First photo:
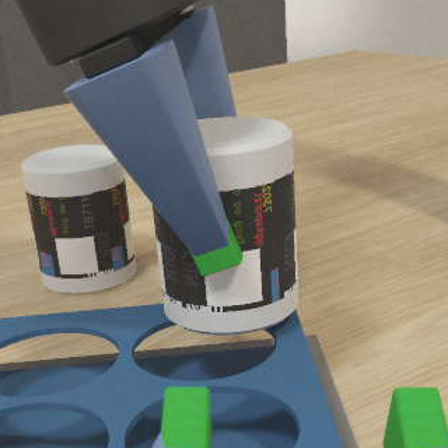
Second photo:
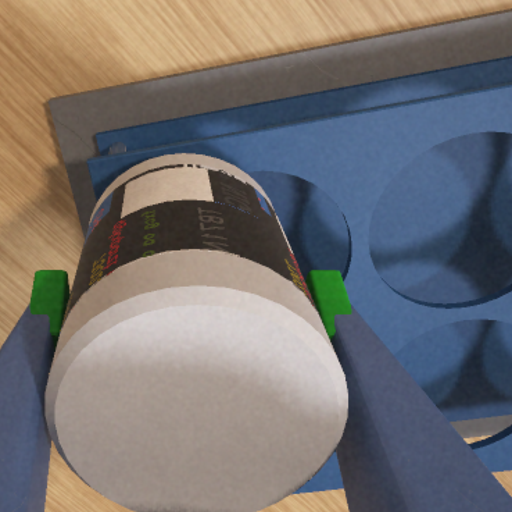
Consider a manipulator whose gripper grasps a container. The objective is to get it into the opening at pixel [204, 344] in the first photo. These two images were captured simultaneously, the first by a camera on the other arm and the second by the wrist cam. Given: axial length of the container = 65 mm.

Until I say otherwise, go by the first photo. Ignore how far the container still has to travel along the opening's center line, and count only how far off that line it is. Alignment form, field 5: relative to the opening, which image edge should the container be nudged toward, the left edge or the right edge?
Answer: Left edge
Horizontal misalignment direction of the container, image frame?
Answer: right
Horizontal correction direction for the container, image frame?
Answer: left
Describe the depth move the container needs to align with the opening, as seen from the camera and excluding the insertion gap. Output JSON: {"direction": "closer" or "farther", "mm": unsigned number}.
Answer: {"direction": "closer", "mm": 18.9}
